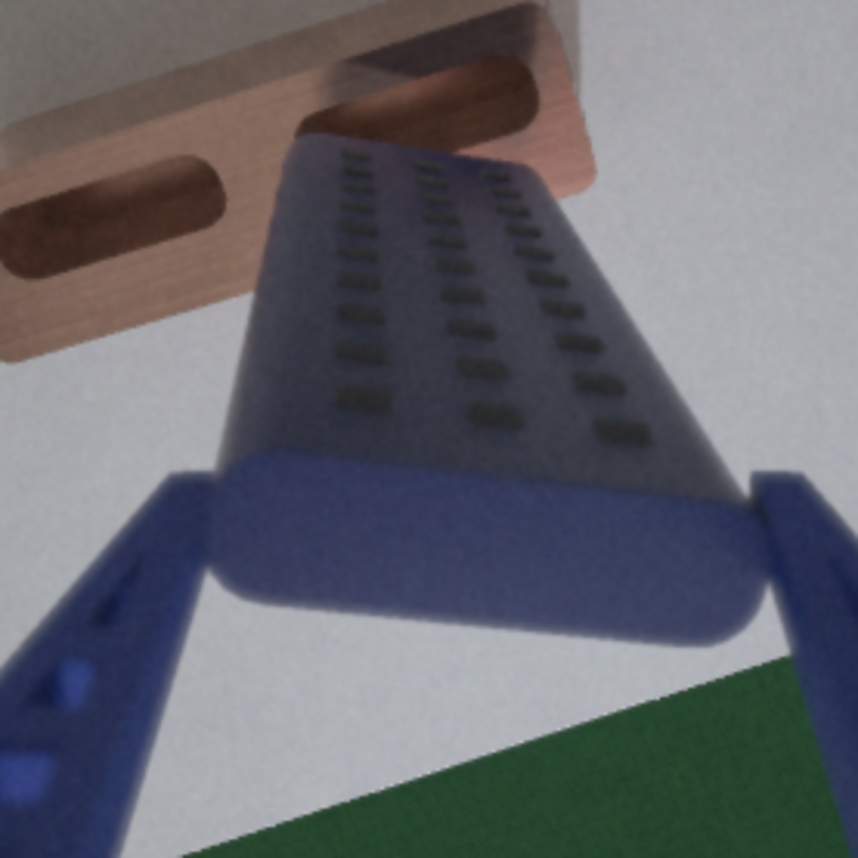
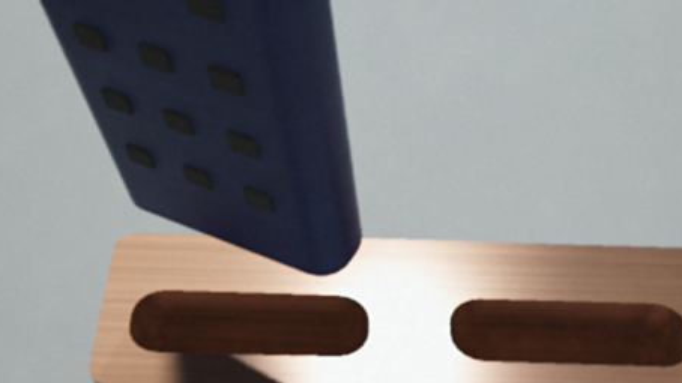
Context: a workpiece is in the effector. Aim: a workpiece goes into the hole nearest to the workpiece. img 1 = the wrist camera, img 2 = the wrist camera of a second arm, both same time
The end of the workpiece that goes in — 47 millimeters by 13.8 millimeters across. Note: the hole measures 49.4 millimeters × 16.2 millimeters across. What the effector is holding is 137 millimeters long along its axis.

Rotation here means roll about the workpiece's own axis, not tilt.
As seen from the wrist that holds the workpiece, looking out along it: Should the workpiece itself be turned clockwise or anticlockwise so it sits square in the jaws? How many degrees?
anticlockwise, 10°
